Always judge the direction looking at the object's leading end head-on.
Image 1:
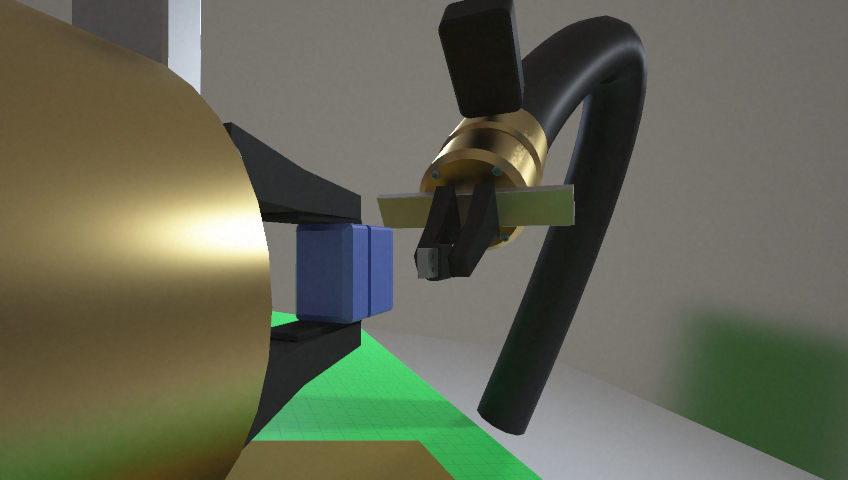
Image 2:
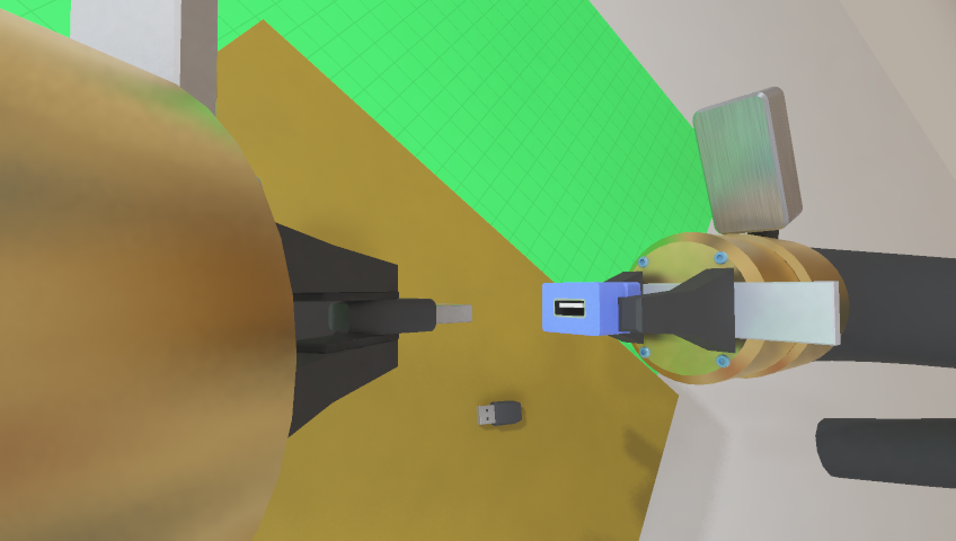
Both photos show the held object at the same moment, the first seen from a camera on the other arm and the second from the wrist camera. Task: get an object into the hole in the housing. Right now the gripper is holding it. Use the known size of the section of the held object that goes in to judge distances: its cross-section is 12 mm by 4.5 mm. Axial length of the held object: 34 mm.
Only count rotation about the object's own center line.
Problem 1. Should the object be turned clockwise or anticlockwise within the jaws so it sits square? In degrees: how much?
0.0 degrees
